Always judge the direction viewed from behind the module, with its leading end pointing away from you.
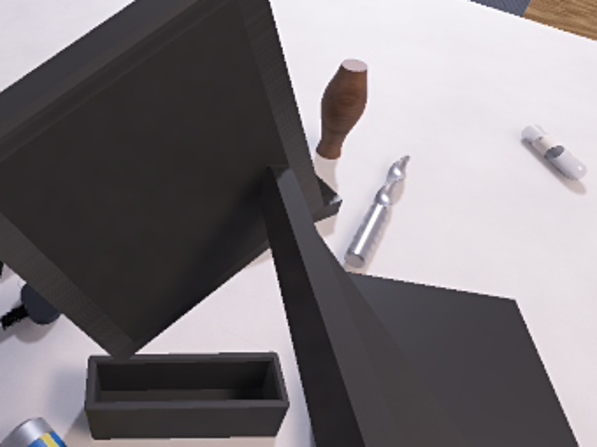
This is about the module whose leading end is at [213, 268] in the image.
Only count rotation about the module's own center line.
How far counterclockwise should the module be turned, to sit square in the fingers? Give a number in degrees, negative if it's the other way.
-28.4
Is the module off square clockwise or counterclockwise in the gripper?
counterclockwise
